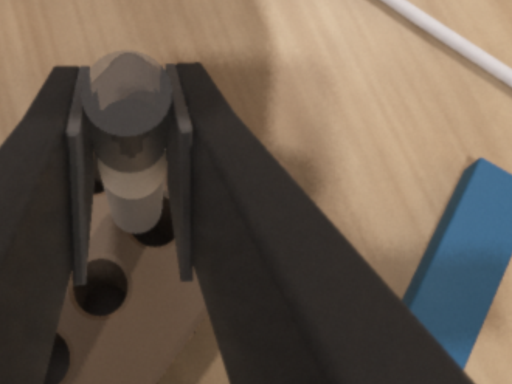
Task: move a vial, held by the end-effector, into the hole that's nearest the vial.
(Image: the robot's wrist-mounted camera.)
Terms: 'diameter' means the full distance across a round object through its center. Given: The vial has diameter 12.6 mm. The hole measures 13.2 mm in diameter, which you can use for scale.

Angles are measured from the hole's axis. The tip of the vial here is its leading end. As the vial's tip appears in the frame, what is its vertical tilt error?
Tip tilted up

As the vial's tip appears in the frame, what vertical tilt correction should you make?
Tip tilted down

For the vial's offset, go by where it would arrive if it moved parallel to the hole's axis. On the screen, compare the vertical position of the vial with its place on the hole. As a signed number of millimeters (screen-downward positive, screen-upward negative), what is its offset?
-2 mm

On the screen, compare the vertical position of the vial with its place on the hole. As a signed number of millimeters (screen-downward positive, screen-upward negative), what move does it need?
+2 mm

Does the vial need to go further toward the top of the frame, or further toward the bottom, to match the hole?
Further toward the bottom

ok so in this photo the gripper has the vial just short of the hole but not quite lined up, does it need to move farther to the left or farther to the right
farther to the right

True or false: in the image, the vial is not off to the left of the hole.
False
